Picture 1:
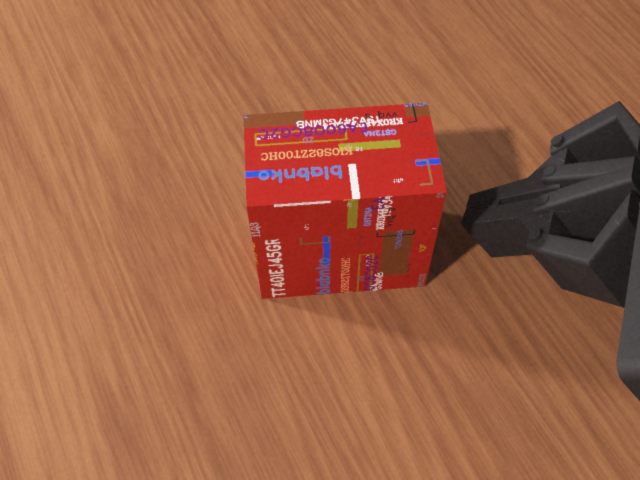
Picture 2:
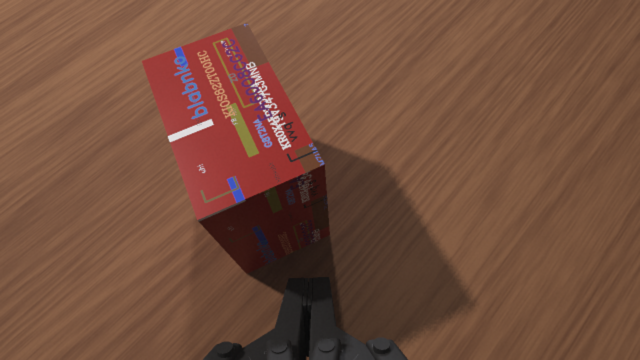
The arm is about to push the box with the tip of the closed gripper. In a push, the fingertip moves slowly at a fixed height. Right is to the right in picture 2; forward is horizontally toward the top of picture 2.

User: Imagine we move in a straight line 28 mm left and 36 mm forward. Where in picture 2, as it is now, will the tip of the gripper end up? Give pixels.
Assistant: [244, 214]

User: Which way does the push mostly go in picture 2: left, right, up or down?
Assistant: up

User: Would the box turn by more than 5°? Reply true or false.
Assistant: true

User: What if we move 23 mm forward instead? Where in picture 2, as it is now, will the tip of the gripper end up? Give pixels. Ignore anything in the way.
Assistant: [311, 242]

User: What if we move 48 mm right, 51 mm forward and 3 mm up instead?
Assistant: [425, 174]
